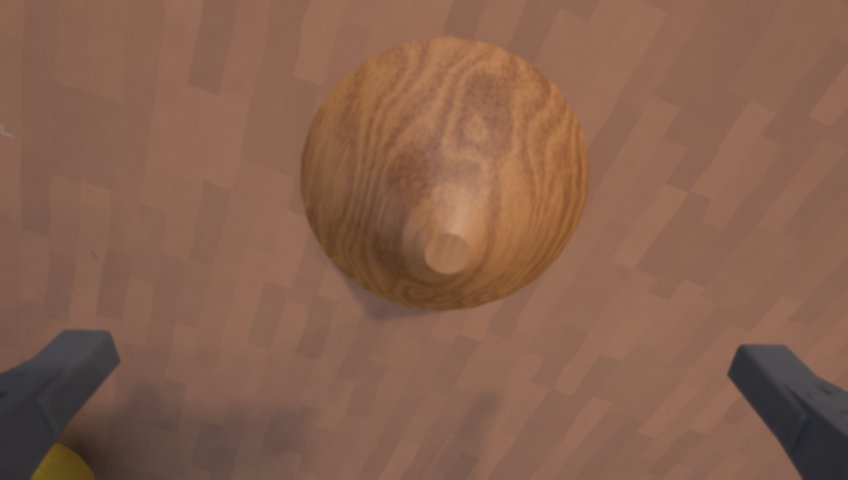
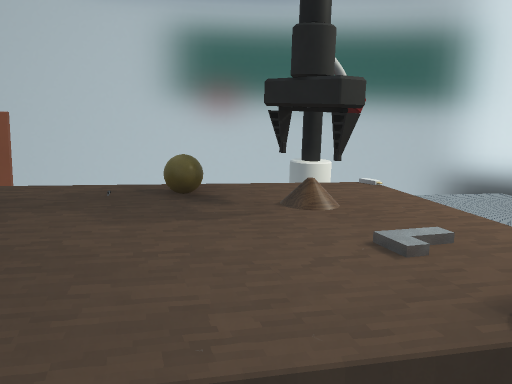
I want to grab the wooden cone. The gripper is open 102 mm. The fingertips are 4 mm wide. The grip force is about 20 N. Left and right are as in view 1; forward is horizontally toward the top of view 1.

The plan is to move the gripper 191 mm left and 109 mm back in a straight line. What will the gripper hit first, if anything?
Nothing
